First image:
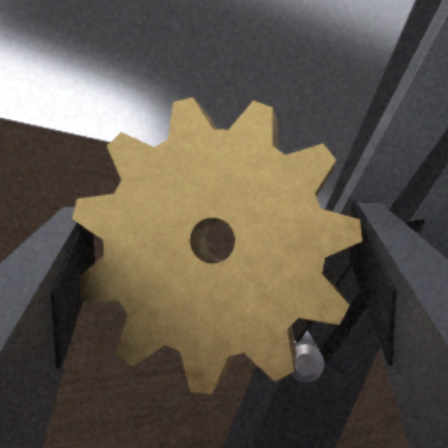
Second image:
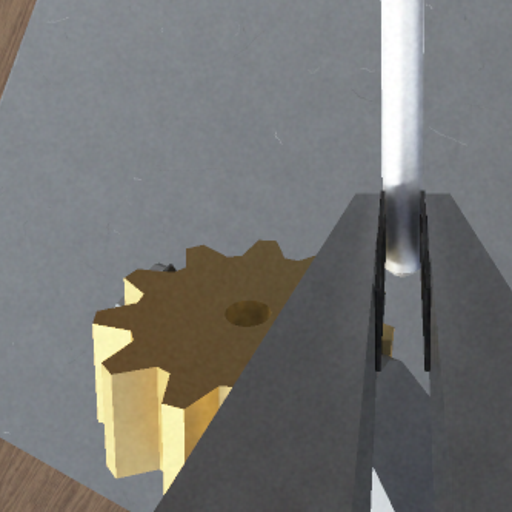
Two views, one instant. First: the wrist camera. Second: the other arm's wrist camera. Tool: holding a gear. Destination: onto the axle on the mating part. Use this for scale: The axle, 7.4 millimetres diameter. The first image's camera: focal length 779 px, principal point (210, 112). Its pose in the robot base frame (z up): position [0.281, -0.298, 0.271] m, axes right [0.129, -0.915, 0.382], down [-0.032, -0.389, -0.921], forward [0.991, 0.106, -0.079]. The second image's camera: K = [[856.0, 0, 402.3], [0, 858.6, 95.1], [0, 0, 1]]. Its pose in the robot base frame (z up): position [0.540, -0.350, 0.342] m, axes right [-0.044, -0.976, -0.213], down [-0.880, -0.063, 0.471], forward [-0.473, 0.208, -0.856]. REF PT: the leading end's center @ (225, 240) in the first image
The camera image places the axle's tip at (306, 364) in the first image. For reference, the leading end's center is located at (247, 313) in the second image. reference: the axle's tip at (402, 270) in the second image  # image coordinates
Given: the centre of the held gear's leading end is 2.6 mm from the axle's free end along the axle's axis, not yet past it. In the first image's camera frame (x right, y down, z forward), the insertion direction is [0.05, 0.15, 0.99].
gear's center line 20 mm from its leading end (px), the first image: (212, 240)
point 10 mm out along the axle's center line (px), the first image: (310, 373)
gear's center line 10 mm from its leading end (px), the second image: (247, 360)
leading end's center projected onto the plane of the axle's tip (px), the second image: (247, 300)
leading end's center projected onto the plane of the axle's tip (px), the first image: (226, 240)
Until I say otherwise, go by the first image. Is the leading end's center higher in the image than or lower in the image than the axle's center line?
higher
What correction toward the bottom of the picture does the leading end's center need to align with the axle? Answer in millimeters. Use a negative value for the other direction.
24.5
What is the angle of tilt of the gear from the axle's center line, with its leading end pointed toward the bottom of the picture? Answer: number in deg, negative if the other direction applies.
1
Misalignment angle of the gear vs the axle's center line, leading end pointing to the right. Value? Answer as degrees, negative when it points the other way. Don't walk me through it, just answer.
5
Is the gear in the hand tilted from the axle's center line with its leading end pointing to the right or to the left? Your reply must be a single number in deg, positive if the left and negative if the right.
-5
